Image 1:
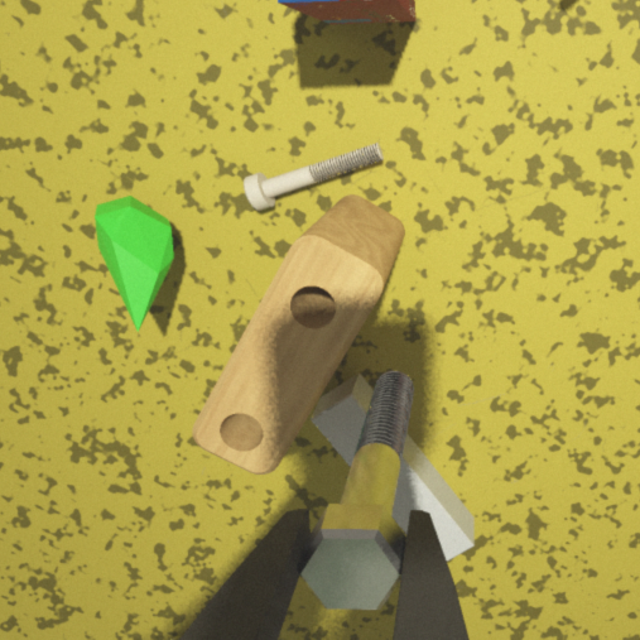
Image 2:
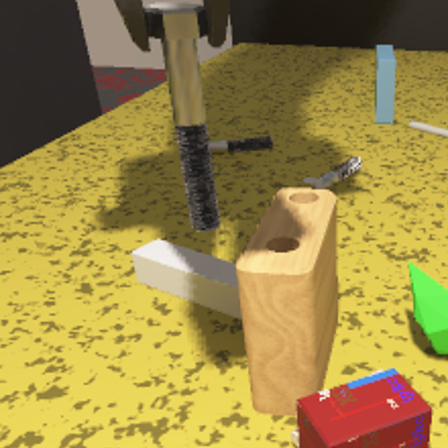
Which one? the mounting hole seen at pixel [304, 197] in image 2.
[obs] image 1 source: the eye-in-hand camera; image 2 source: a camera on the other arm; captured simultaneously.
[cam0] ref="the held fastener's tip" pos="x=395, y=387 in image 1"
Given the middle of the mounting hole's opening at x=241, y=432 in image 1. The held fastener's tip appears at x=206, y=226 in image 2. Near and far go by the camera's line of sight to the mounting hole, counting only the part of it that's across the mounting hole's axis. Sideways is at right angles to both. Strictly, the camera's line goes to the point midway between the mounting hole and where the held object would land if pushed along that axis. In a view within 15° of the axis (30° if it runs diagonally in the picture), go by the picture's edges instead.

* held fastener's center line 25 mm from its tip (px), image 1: x=382, y=439
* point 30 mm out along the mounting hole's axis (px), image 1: x=195, y=504
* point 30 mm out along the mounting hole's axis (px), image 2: x=300, y=116
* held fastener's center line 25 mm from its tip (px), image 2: x=195, y=152
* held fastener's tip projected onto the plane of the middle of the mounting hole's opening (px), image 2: x=206, y=229
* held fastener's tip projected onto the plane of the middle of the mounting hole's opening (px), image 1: x=395, y=384
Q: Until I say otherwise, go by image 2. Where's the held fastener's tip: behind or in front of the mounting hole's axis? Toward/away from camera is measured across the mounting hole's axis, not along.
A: in front
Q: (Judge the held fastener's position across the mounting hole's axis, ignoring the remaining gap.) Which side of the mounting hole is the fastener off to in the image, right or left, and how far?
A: Left, 35.7 mm
